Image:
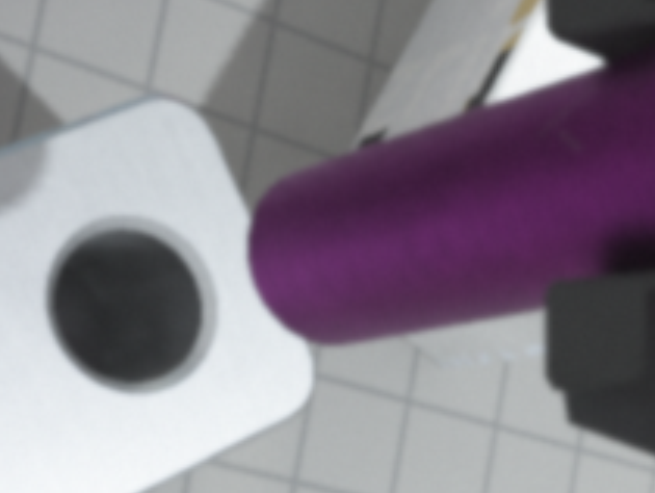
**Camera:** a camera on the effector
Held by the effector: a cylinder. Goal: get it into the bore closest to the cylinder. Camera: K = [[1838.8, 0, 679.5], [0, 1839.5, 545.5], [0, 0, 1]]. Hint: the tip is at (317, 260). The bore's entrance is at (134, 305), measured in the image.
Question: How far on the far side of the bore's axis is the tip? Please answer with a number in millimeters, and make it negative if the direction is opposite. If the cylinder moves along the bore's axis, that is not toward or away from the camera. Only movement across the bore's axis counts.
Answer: 2
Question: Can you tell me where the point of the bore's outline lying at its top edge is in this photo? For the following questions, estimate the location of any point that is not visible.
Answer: (110, 228)
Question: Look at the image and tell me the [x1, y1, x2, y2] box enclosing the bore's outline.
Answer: [57, 226, 207, 382]
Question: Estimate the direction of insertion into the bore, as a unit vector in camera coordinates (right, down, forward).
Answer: [-0.62, 0.00, 0.78]
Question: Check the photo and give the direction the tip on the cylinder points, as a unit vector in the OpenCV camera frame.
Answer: [-0.62, 0.00, 0.78]
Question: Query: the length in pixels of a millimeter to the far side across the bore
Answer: 10.2
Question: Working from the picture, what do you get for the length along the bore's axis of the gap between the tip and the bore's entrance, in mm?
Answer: 33
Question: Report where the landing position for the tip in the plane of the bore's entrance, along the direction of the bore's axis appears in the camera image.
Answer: (153, 302)
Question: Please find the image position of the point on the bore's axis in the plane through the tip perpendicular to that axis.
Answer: (295, 262)
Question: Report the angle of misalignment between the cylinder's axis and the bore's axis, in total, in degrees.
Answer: 0
